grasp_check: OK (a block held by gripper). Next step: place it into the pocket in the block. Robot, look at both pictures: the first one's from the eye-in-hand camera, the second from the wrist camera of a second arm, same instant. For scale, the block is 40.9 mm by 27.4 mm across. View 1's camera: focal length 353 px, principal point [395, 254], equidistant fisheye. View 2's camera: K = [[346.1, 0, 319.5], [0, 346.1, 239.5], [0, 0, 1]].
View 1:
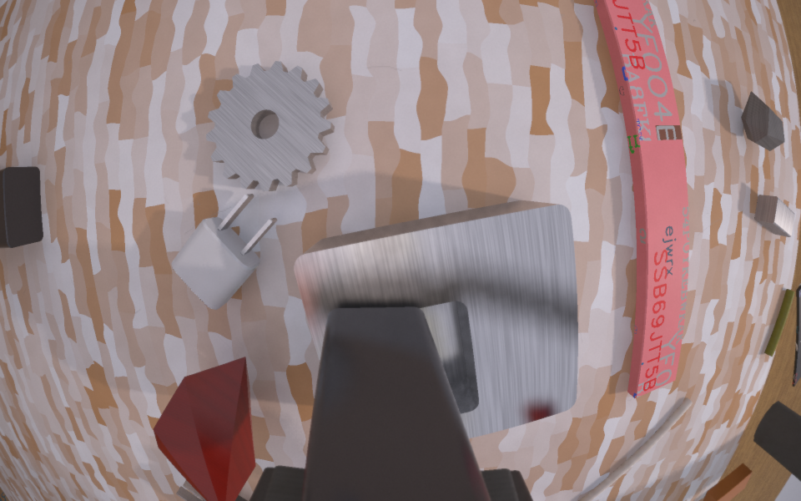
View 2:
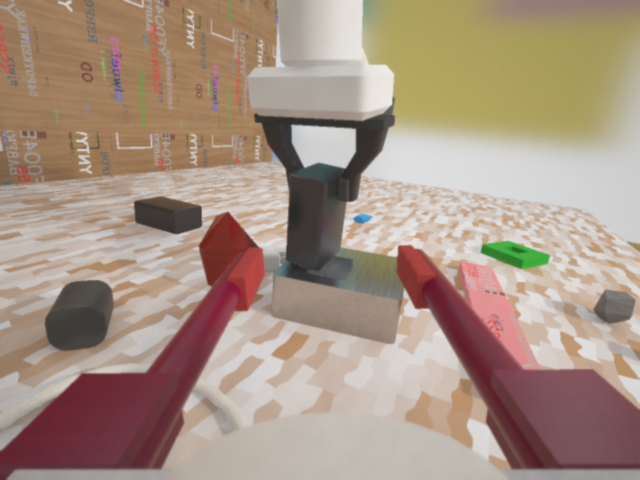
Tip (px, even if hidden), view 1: [376, 366]
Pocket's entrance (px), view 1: [431, 368]
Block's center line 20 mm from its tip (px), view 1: [380, 411]
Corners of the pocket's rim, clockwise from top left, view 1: [373, 317], [466, 298], [480, 409], [399, 425]
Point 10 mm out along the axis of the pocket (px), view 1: [435, 384]
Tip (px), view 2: [314, 255]
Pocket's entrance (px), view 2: [332, 266]
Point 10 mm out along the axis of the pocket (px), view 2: [334, 253]
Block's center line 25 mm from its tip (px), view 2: [316, 224]
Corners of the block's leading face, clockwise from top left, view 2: [284, 260], [311, 240], [340, 250], [316, 272]
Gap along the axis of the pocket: 3.4 mm
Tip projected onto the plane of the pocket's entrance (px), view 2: [313, 259]
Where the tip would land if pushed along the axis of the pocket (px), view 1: [376, 361]
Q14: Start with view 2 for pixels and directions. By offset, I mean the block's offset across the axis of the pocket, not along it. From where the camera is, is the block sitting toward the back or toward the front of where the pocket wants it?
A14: back
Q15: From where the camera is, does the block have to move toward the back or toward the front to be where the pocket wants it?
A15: front
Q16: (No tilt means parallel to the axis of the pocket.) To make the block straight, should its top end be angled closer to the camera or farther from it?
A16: It should be angled farther from the camera.
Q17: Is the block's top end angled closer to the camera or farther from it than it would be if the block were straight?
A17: It's angled closer to the camera.
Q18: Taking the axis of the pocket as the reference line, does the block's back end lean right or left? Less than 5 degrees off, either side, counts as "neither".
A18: neither
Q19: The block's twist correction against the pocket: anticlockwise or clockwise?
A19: The twist correction is anticlockwise.
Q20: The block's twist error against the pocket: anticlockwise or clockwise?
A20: The twist error is clockwise.
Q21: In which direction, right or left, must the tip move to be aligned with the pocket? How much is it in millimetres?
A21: 14.6 mm right
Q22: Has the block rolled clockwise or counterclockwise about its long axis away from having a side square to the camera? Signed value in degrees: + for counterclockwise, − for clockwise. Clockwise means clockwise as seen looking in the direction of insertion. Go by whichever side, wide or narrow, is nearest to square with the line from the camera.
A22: -26
